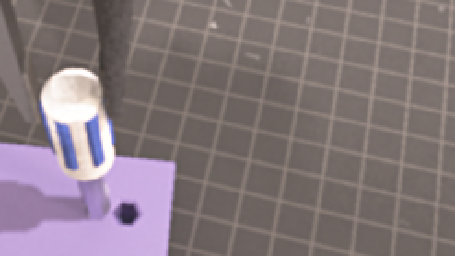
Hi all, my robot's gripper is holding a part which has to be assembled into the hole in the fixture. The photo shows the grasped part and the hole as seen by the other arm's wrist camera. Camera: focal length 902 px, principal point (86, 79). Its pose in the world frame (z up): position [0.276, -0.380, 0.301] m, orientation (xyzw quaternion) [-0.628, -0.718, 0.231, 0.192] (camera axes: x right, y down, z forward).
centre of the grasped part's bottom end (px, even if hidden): (97, 209)
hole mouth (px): (126, 212)
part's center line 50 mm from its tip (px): (80, 133)
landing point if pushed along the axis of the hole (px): (97, 209)
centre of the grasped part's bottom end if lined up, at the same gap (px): (126, 211)

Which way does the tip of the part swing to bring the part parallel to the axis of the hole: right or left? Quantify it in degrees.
left, 6°

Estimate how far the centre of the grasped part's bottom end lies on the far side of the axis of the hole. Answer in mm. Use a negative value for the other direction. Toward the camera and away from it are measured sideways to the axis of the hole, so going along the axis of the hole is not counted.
+0.7

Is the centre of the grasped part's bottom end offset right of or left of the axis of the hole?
left

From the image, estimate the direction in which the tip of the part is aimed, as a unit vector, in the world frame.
[0.00, 0.10, -0.99]

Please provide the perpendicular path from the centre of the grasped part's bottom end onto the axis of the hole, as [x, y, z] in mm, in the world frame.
[-0.3, 10.0, 0.0]

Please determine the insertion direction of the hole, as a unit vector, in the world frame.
[0.00, 0.00, -1.00]
